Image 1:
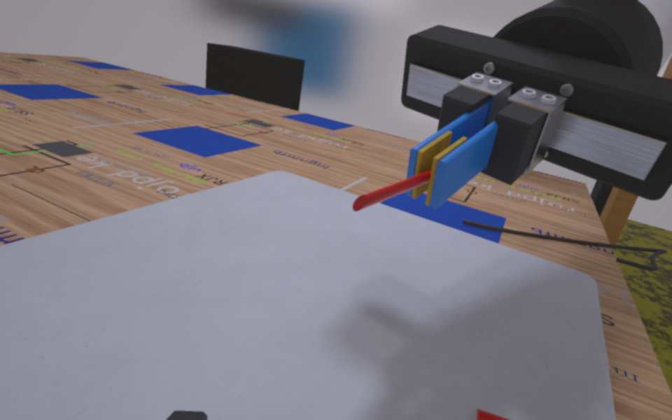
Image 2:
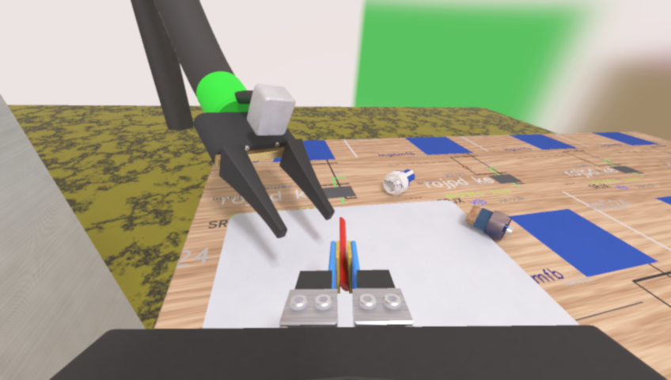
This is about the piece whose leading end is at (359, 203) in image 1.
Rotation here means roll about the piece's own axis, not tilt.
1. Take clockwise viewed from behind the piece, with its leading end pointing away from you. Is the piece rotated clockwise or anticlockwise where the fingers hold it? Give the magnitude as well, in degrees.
28° anticlockwise
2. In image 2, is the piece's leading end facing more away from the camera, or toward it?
Away
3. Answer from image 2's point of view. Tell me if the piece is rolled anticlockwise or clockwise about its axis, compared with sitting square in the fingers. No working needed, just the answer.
Anticlockwise
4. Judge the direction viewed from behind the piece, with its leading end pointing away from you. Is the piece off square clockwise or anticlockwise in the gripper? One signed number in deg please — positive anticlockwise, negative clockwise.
+28
